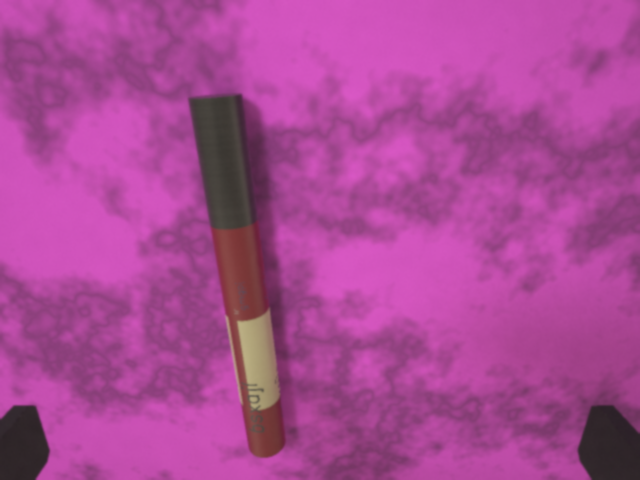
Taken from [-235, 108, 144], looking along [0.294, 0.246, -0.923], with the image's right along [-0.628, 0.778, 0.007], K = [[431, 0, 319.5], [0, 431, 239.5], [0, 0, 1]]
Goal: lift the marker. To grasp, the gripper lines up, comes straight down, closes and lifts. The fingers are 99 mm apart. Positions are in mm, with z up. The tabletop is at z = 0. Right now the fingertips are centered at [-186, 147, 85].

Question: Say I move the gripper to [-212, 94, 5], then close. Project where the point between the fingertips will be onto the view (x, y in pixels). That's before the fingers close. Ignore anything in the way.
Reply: [232, 92]

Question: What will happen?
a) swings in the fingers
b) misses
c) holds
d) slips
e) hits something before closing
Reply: c

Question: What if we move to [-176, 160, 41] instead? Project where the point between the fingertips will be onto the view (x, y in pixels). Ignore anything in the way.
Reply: [330, 351]
